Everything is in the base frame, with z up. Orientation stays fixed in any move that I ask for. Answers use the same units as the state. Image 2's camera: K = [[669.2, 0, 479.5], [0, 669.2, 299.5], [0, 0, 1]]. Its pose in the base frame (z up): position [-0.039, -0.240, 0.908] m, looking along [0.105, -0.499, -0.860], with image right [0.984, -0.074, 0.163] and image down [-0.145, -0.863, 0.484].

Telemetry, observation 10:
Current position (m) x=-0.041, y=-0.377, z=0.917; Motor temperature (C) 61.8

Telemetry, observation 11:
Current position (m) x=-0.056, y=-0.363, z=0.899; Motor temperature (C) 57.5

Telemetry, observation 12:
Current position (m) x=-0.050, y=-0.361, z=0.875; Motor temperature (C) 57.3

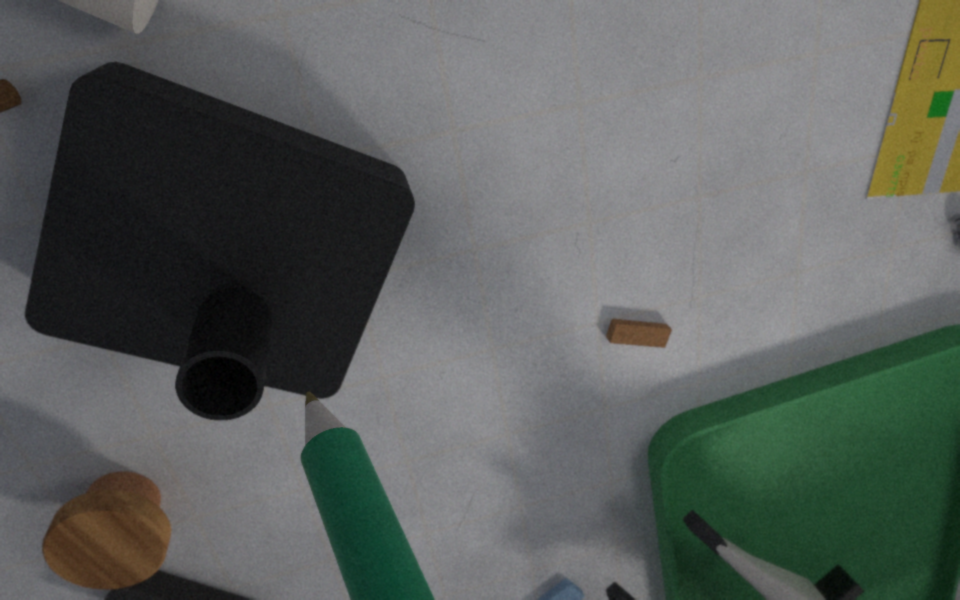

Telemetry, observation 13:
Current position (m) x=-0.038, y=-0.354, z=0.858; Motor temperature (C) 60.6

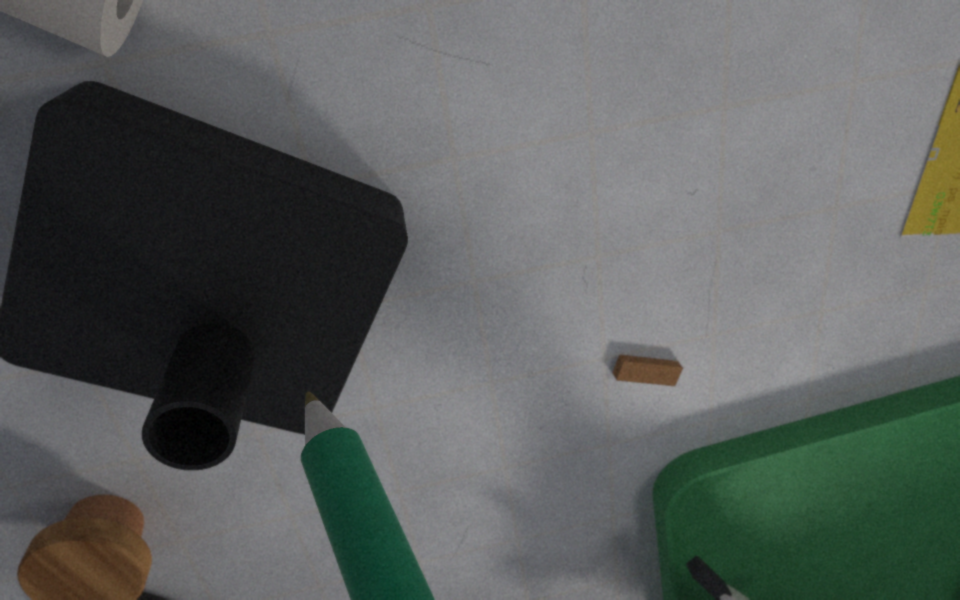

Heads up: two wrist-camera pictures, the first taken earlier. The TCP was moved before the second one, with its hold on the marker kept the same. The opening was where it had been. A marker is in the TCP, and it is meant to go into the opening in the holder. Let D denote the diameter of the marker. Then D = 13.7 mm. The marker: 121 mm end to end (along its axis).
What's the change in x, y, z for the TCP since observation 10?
x=0.003, y=0.023, z=-0.059
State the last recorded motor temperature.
60.6 C
